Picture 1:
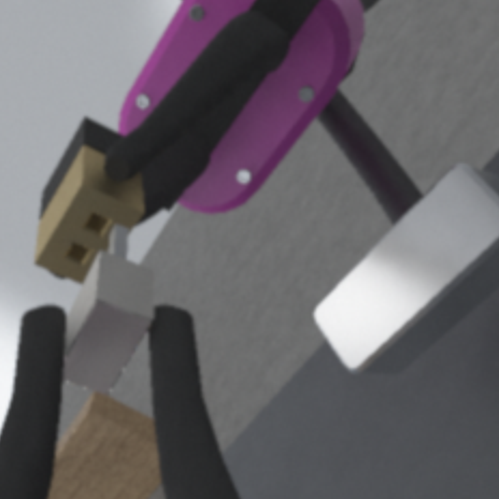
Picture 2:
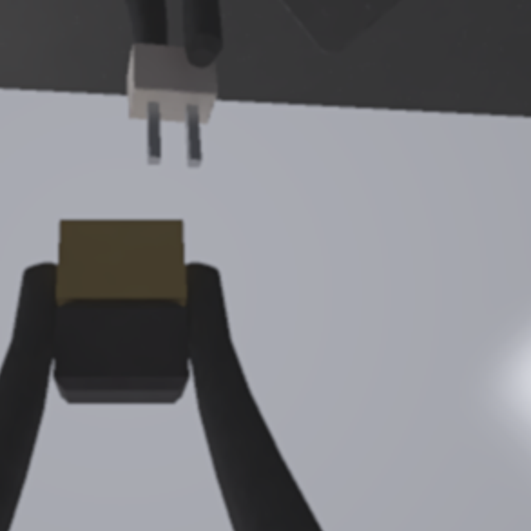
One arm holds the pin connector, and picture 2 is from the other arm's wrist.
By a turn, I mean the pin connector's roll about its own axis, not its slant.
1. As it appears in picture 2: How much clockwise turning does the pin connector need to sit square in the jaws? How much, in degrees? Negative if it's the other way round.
+23

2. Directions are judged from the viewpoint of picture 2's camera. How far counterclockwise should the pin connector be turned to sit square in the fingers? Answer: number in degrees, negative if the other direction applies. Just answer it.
-23

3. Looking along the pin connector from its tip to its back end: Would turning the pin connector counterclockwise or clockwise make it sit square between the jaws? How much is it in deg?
Clockwise, 23°
